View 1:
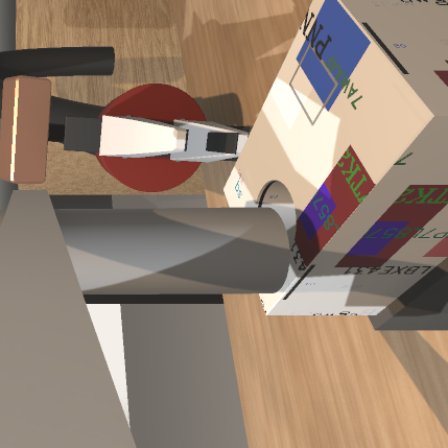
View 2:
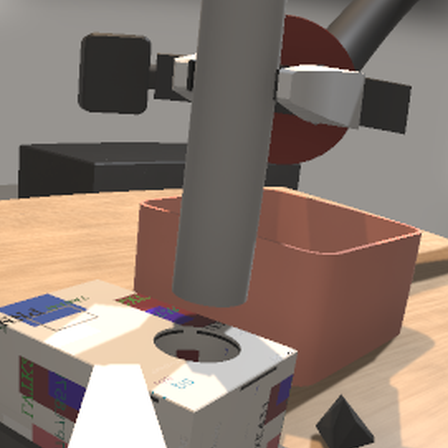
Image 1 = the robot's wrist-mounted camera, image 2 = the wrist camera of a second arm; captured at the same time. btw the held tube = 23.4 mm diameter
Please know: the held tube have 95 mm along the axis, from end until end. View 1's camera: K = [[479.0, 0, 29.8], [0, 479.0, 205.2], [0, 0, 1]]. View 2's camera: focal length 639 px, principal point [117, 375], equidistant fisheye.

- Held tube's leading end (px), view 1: [267, 249]
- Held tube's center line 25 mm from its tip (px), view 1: [175, 250]

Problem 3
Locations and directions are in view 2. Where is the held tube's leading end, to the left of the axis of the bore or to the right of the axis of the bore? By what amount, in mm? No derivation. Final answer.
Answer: Right, 2 mm

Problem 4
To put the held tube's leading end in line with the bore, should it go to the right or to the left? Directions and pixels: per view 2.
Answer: Left
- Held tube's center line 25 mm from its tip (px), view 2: [219, 214]
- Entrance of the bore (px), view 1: [273, 221]
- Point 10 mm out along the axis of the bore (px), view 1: [240, 221]

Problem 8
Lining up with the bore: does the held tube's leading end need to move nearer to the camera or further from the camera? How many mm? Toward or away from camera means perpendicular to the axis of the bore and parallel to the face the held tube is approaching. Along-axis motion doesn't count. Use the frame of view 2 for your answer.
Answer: Nearer, 18 mm

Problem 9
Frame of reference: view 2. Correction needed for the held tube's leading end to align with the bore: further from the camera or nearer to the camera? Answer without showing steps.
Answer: Nearer
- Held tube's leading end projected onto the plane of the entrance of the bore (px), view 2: [205, 322]
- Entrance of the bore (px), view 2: [197, 343]
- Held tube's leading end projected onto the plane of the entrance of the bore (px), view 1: [303, 249]
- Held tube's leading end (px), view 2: [209, 292]

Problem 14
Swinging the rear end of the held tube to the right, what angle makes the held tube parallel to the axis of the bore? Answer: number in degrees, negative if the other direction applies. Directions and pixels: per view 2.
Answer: -1

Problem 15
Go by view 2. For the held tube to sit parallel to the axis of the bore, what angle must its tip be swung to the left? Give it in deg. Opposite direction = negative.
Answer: -1
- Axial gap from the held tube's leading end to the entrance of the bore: 10 mm

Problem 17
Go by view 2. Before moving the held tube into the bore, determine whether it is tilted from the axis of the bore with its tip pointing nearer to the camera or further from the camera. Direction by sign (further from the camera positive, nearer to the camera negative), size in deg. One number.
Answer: 1
